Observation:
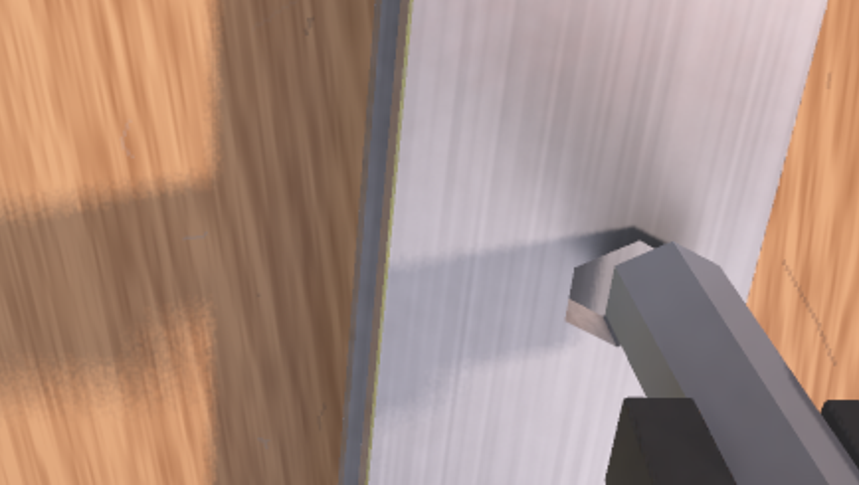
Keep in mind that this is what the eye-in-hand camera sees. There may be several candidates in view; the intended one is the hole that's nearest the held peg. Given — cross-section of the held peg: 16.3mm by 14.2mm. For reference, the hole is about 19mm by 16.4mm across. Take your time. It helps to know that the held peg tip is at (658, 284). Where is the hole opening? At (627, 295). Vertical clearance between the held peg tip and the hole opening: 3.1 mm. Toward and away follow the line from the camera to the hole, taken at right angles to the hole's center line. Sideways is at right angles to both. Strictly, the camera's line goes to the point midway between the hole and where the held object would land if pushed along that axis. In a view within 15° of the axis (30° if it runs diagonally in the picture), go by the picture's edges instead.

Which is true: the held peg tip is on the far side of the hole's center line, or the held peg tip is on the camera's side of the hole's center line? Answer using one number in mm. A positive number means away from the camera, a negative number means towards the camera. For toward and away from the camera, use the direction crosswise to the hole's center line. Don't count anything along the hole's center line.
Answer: -2.7
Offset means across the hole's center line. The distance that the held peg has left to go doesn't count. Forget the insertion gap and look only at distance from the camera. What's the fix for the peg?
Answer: Move it away from the camera.
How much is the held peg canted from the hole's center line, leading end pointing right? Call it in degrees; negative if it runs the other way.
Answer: -1.1
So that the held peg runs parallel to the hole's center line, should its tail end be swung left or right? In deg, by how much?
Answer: Left, 1.1°
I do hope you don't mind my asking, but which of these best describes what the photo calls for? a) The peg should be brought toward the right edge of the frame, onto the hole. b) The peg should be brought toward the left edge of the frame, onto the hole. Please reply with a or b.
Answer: b
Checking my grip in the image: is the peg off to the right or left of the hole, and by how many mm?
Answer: Right, 4.3 mm
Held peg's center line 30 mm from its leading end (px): (767, 470)
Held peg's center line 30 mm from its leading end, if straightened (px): (761, 470)
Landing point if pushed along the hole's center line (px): (650, 269)
